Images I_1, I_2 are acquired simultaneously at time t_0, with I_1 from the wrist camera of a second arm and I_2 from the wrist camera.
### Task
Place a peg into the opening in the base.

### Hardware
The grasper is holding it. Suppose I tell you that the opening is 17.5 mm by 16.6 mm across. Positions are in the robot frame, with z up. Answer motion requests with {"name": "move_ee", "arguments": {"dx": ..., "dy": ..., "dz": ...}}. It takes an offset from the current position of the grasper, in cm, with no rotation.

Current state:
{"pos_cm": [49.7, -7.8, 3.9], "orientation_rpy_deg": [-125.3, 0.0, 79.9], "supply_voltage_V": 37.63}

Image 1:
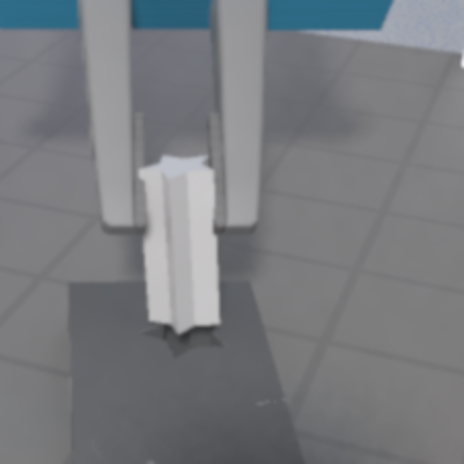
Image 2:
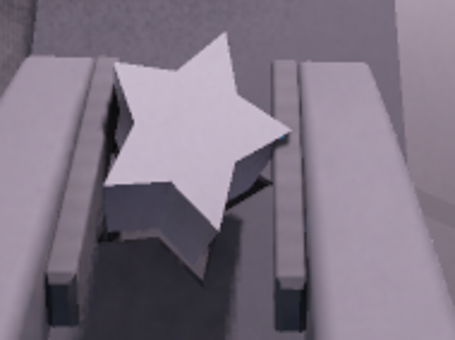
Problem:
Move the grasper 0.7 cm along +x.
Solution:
{"name": "move_ee", "arguments": {"dx": 0.7, "dy": 0.0, "dz": 0.0}}
